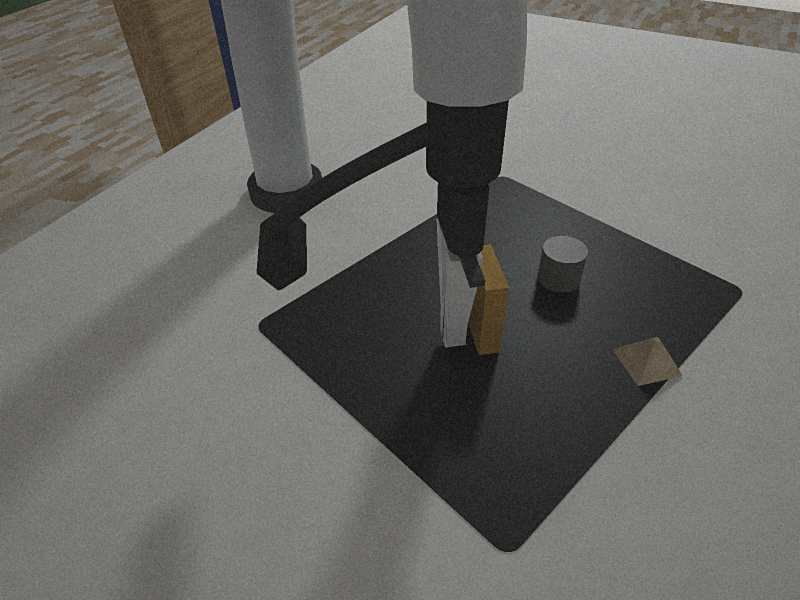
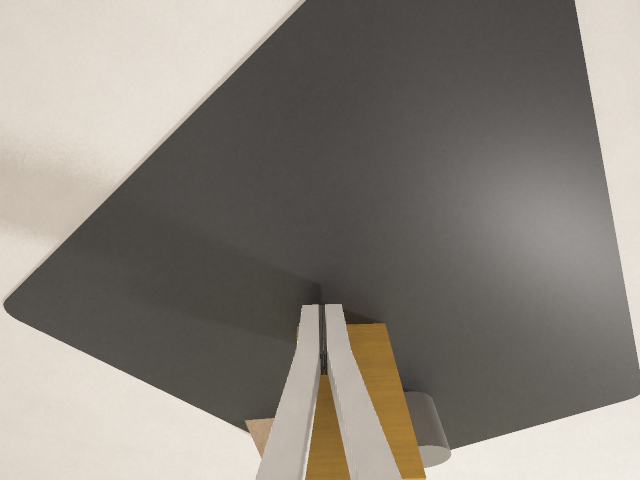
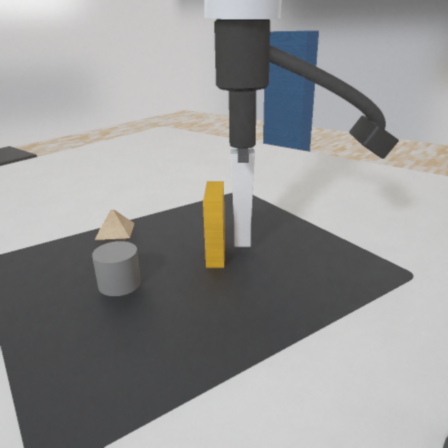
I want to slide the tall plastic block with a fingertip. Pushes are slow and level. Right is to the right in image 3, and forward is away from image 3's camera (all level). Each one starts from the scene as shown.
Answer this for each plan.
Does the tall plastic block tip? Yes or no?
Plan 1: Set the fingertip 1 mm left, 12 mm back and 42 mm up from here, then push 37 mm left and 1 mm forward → Yes
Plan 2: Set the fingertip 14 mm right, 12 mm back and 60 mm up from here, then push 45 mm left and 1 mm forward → Yes
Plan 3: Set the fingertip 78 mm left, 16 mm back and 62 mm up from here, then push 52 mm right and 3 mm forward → Yes
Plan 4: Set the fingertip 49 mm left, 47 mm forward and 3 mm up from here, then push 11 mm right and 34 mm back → No
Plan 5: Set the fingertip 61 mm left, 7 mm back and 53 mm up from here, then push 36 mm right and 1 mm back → Yes
